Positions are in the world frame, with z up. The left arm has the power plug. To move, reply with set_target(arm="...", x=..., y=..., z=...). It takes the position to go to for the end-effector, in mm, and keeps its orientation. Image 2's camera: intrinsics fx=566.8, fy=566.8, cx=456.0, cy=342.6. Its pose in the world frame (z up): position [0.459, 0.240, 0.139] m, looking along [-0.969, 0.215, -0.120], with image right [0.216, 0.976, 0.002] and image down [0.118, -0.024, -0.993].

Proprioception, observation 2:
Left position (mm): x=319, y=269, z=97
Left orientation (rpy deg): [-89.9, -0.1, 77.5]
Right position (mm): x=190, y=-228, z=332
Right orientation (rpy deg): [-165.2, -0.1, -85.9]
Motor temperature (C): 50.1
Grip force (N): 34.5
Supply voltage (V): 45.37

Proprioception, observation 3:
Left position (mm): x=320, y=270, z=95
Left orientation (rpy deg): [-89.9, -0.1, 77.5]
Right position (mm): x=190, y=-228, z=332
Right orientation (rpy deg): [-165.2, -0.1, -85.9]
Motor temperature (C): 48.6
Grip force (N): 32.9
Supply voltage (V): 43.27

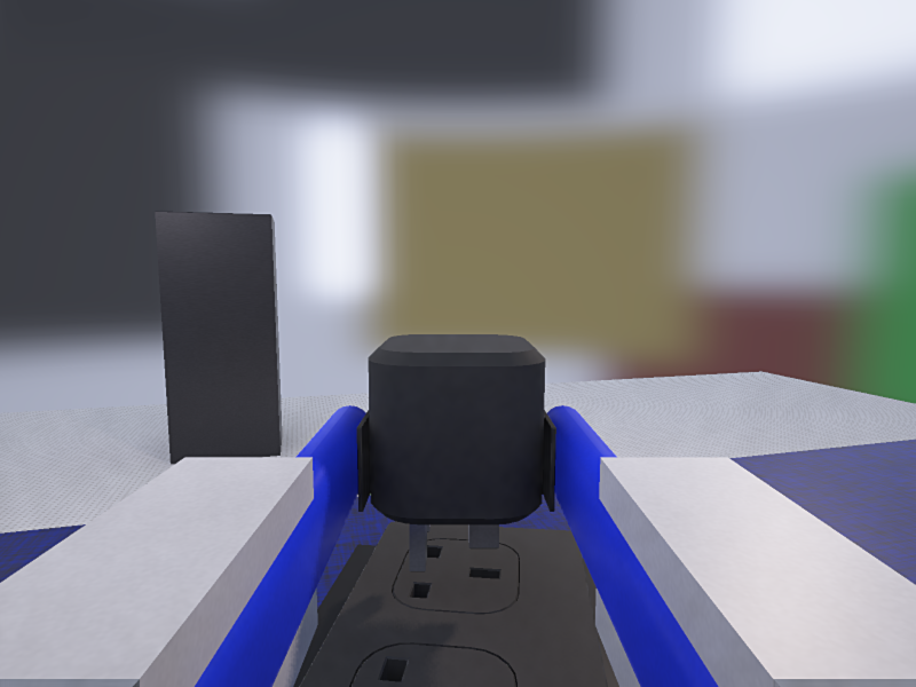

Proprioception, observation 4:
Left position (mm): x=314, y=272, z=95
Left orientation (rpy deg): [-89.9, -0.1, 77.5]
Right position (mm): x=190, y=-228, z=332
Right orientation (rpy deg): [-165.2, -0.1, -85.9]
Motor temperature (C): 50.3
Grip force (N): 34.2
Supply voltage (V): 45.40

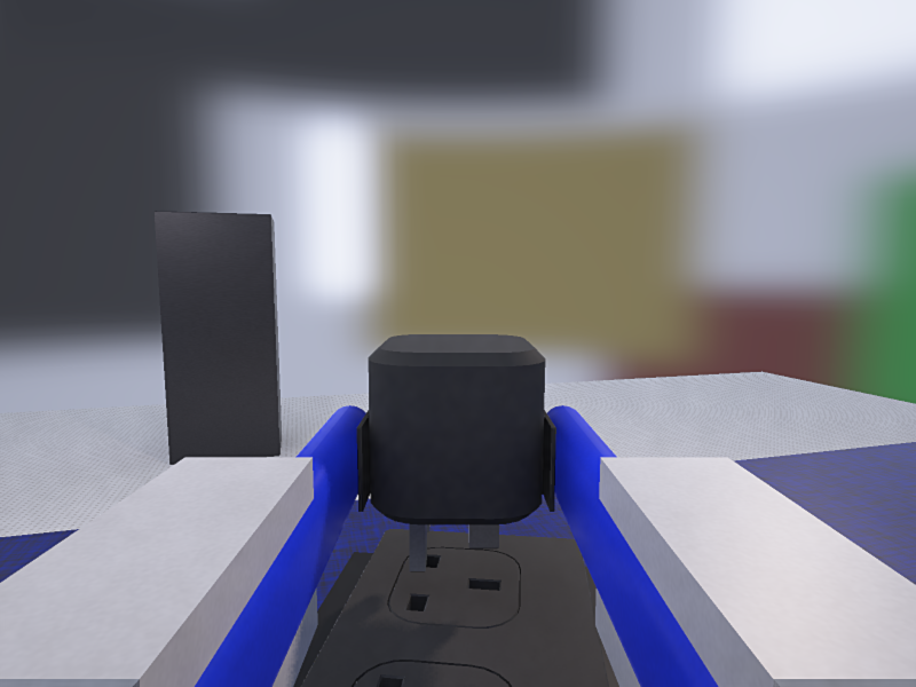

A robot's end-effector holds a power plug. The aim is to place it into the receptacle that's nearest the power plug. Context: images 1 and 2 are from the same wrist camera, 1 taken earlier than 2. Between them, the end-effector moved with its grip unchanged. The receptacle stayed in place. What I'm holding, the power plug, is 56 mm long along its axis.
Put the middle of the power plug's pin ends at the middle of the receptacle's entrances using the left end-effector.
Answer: set_target(arm="left", x=309, y=273, z=82)
